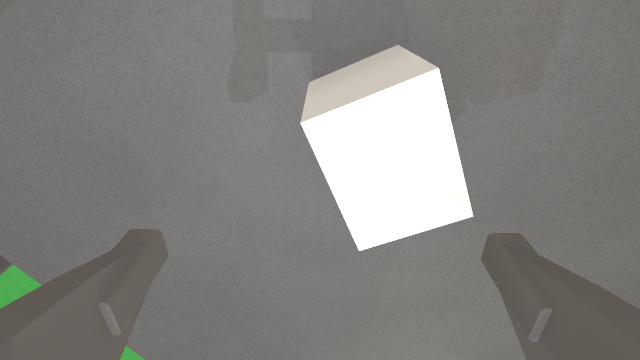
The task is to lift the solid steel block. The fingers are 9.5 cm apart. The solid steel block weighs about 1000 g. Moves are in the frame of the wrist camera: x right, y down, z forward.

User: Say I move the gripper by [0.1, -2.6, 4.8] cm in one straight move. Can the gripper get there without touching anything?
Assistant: No.

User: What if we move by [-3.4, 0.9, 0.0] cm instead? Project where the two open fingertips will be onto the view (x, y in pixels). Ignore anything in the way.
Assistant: [53, 273] and [368, 277]

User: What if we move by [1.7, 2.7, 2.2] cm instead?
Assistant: [240, 305] and [499, 309]
